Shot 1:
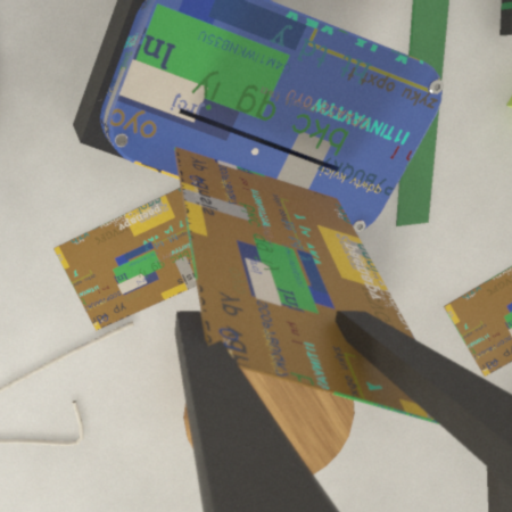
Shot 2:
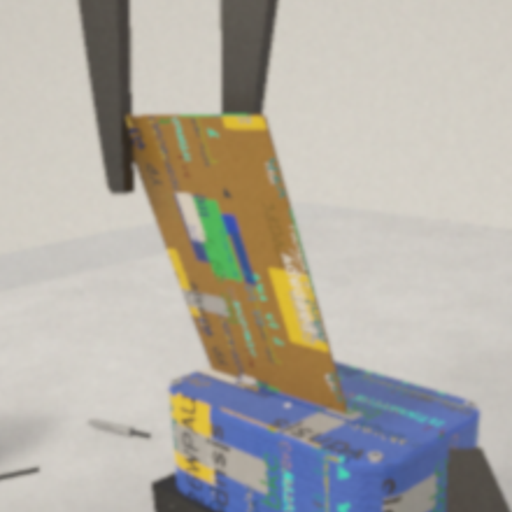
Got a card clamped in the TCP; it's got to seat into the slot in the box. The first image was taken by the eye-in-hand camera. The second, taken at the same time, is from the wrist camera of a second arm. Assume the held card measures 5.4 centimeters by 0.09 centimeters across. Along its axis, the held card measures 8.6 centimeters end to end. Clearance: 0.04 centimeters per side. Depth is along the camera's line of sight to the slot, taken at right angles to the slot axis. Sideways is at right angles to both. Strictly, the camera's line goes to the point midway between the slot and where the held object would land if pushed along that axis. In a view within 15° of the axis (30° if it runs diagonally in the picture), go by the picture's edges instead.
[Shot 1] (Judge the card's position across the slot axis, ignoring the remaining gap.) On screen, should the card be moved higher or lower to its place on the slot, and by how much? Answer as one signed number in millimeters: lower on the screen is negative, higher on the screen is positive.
+9.4 mm
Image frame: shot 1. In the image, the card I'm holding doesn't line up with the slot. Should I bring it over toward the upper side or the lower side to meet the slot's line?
upper
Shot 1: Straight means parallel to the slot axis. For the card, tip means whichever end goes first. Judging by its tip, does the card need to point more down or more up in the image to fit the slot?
down
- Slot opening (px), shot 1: [260, 140]
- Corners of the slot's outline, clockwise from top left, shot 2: [235, 383], [239, 381], [365, 425], [361, 426]
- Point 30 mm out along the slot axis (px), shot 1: [299, 153]
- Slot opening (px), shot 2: [296, 402]
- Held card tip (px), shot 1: [256, 173]
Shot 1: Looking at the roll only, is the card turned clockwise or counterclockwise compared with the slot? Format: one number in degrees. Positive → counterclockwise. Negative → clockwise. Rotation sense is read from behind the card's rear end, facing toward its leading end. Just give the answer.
2
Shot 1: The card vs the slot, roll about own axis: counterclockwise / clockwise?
Counterclockwise
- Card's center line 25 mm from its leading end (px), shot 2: [251, 320]
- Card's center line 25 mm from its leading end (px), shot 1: [273, 219]
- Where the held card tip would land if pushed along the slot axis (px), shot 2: [276, 412]
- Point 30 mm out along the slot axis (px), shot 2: [293, 307]
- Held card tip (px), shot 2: [275, 390]
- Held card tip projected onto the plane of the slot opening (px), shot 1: [249, 169]
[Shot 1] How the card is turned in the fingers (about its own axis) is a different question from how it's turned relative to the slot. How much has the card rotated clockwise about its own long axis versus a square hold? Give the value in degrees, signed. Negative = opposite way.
16
